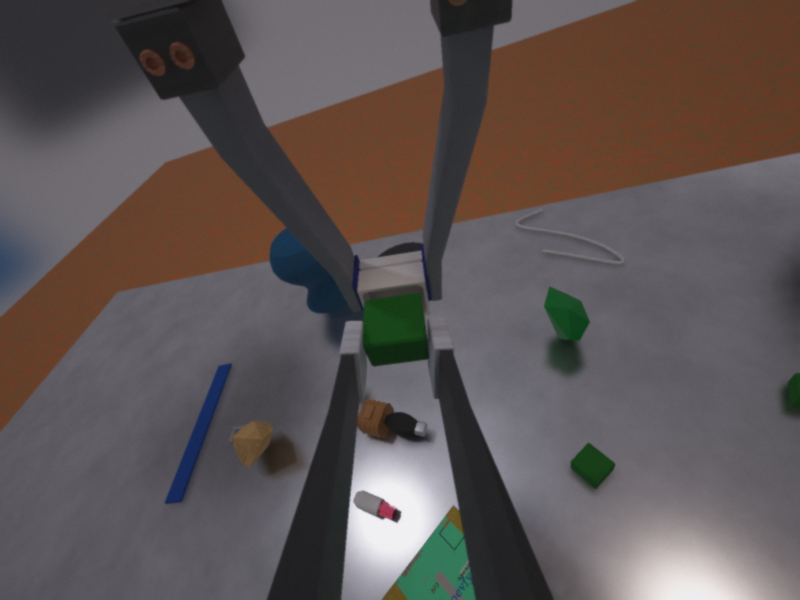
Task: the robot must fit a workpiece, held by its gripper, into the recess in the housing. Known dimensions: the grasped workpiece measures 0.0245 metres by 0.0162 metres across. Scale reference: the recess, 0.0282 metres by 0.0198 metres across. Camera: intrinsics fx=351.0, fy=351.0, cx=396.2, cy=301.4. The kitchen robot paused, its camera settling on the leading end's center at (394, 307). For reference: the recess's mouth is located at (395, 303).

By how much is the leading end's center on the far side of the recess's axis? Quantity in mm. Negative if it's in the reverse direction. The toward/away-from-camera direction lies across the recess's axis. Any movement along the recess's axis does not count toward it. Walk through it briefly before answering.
Leading end at (394, 307), recess at (395, 303)
Gap along the axis ≈ 7.3 mm
Pushed straight in, it lands at (394, 295)
Its miss has a component of 8.4 px toward the camera
Scale that way ≈ 1.49 px/mm
Offset = 8.4 / 1.49 = 5.6 mm
Answer: -5.6
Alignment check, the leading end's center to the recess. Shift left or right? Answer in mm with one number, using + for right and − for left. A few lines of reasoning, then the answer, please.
Leading end at (394, 307), recess at (395, 303)
Gap along the axis ≈ 7.3 mm
Pushed straight in, it lands at (394, 295)
Its miss has a component of 0.5 px left
Scale that way ≈ 2.15 px/mm
Offset = 0.5 / 2.15 = 0.2 mm
Answer: 0.2
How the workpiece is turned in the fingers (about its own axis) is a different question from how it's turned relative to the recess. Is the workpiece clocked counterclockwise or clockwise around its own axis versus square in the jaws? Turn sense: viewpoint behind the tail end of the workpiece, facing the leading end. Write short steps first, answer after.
Across its leading end, its midline runs from (370, 310) to (420, 303)
Square in the fingers, that would run from (369, 308) to (420, 305)
So it's rolled about 9° counterclockwise
Answer: counterclockwise
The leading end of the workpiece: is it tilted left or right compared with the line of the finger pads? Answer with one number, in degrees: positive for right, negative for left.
0
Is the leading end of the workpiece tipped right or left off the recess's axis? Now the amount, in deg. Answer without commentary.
left, 1 degree
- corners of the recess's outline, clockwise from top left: (360, 293), (422, 284), (427, 313), (371, 320)
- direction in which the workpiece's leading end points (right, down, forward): [-0.04, -0.75, 0.66]
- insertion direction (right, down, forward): [-0.02, -0.73, 0.69]
